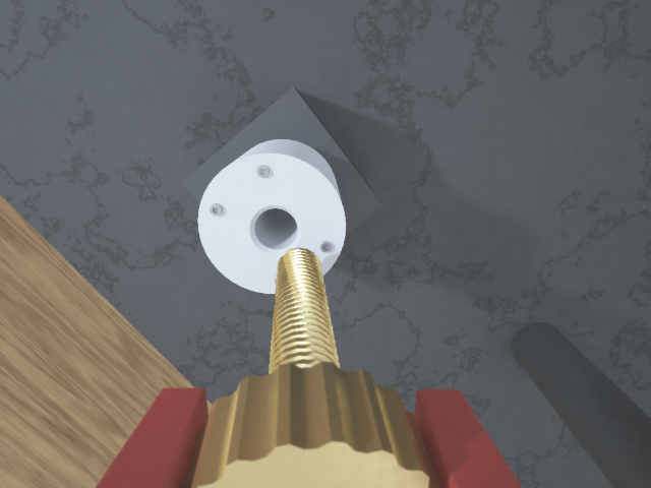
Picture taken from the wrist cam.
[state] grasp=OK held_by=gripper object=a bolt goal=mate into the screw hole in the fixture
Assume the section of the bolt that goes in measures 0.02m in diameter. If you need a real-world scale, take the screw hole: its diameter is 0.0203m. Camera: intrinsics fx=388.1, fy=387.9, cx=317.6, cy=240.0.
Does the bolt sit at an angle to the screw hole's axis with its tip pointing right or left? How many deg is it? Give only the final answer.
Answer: 4 degrees left
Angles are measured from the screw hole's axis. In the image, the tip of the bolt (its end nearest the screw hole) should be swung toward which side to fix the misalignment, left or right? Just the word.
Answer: right
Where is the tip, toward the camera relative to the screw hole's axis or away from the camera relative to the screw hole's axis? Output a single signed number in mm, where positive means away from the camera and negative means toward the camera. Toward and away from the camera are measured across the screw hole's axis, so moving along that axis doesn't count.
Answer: 9.9
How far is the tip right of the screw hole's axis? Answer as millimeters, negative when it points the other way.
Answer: 13.5
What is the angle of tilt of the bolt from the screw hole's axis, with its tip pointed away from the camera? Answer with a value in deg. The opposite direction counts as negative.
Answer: -1
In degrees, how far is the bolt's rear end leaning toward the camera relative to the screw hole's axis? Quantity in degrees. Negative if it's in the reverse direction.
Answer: -1
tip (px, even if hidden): (299, 267)
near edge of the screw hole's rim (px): (279, 210)
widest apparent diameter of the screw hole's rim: 44 px
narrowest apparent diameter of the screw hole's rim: 41 px
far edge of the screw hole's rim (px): (272, 250)
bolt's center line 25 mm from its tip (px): (300, 294)
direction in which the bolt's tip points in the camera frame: [-0.07, -0.36, 0.93]
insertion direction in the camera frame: [-0.01, -0.34, 0.94]
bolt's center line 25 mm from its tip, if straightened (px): (296, 293)
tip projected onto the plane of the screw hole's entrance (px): (300, 255)
